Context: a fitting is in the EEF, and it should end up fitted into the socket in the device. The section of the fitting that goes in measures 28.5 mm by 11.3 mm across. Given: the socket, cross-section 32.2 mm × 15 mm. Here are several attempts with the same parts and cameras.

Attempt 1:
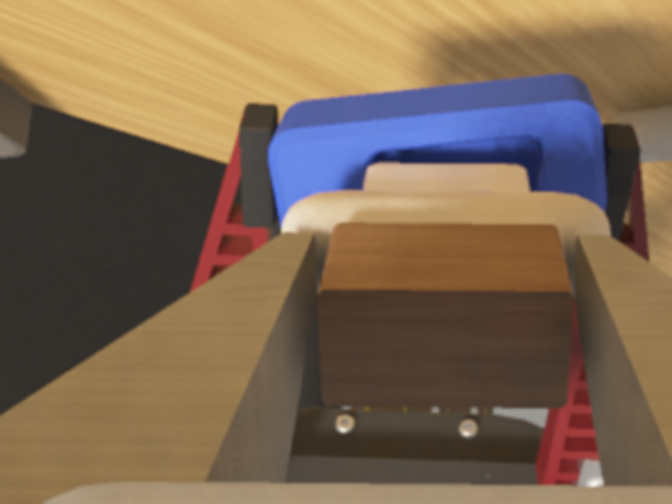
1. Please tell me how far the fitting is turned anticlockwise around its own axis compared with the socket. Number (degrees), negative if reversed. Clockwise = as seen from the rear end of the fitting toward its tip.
-7

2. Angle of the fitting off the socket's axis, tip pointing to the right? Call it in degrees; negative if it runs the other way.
0

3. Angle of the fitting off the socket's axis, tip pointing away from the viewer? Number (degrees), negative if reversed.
0

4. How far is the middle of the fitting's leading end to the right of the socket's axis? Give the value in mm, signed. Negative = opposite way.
-2.3

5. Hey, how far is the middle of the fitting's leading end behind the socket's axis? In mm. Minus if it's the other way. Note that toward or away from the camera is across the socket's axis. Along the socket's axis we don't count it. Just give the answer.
0.0
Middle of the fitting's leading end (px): (446, 191)
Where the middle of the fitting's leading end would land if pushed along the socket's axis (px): (446, 182)

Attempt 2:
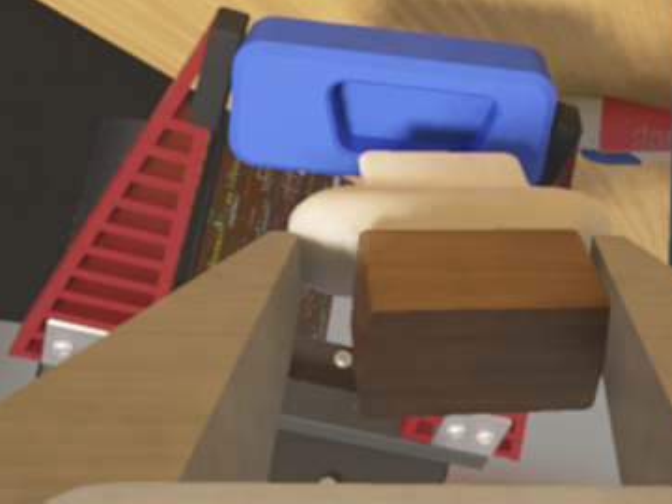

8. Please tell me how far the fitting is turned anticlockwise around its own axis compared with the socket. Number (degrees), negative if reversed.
1

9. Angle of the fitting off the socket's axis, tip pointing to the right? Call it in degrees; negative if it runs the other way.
-8

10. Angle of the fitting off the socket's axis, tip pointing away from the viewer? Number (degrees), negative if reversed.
-4

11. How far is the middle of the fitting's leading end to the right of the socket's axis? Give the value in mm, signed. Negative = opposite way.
4.6

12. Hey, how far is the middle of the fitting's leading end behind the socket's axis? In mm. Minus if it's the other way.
3.5
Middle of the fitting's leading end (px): (435, 178)
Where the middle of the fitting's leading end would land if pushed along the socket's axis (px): (435, 143)

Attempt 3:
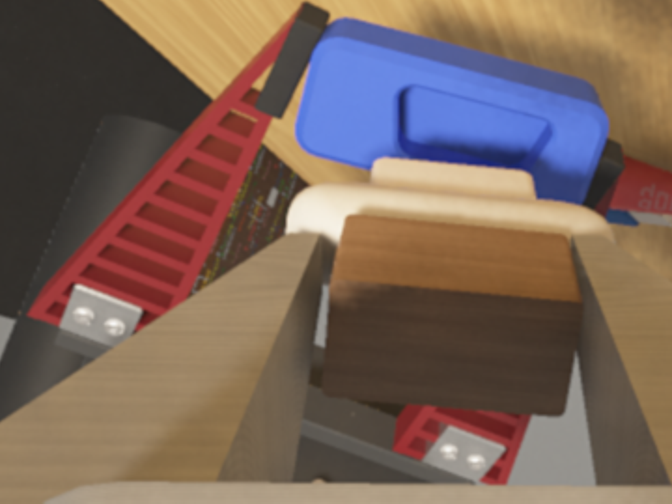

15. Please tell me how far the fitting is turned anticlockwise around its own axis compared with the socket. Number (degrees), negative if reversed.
9

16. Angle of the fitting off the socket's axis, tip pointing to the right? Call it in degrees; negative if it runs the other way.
0

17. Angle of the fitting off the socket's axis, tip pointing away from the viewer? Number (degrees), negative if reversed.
0

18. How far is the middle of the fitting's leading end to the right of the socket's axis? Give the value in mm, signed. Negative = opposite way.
-3.7

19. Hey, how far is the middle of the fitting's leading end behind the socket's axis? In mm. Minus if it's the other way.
1.2
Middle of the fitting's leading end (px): (450, 191)
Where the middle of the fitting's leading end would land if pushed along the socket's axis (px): (451, 143)
